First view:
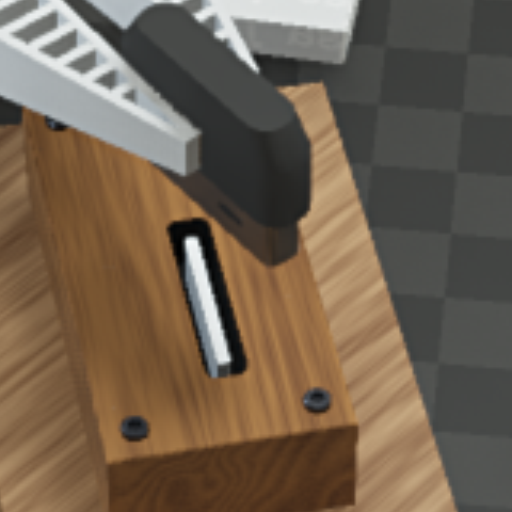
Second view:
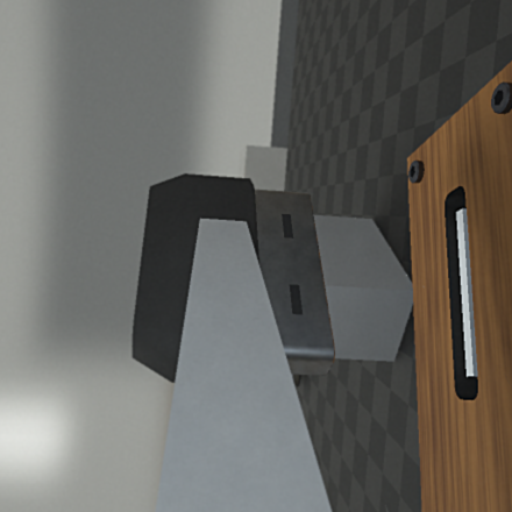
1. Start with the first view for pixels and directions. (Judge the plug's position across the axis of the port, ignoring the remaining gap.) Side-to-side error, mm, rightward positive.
2 mm

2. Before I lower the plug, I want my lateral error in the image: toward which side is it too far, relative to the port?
The right.

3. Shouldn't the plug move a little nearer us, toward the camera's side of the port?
No

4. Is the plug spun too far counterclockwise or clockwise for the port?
Counterclockwise

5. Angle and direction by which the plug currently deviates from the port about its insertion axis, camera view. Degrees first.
27° counterclockwise
